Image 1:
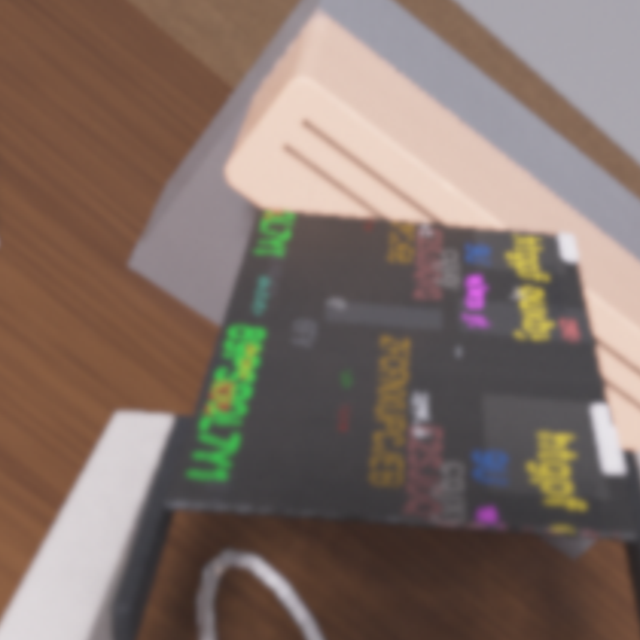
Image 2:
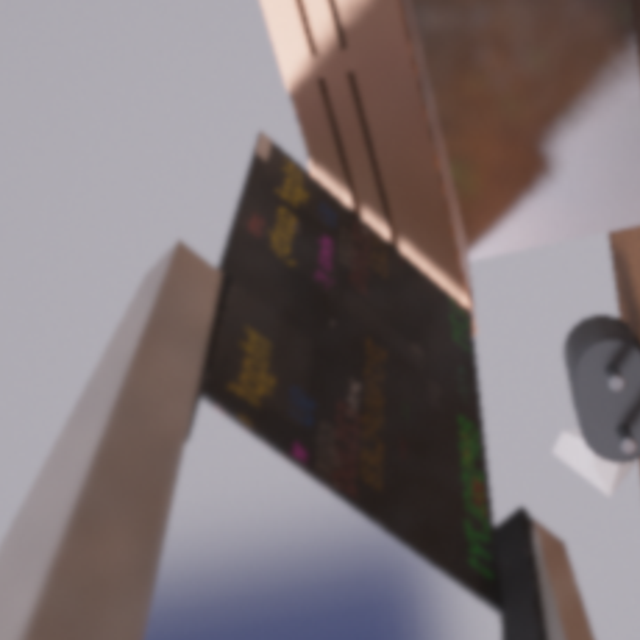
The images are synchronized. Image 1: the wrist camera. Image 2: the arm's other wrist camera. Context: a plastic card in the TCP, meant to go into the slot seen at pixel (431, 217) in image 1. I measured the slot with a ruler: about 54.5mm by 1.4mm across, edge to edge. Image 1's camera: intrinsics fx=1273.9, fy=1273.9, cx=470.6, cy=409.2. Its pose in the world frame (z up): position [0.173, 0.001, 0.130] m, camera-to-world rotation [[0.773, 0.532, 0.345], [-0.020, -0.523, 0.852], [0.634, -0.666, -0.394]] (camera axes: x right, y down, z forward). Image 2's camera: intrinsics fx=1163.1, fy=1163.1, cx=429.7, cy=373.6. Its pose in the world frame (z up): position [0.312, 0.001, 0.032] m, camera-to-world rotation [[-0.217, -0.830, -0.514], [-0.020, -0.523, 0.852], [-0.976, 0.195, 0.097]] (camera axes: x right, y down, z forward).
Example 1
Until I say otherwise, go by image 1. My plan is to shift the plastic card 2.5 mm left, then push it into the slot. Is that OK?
No. That move goes the wrong way. Roll the plastic card 33° clockwise, as seen from its tail end. Shift the plastic card 2.5 mm right. Then slide it straight in.
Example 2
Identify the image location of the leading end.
(416, 222)
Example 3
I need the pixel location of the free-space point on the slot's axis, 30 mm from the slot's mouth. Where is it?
(430, 295)
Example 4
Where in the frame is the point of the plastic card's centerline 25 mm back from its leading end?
(414, 287)
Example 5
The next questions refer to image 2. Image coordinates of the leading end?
(369, 225)
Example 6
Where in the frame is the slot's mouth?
(358, 215)
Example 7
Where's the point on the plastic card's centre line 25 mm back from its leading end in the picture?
(366, 286)
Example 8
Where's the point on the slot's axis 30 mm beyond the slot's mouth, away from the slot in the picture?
(352, 288)
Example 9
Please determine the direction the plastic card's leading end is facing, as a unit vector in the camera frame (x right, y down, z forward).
[-0.02, -0.52, 0.85]
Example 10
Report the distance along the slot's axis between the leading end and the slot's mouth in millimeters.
1.7 mm
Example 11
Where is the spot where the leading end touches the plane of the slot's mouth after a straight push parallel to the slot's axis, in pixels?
(370, 222)
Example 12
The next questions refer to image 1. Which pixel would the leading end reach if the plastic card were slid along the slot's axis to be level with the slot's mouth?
(417, 218)
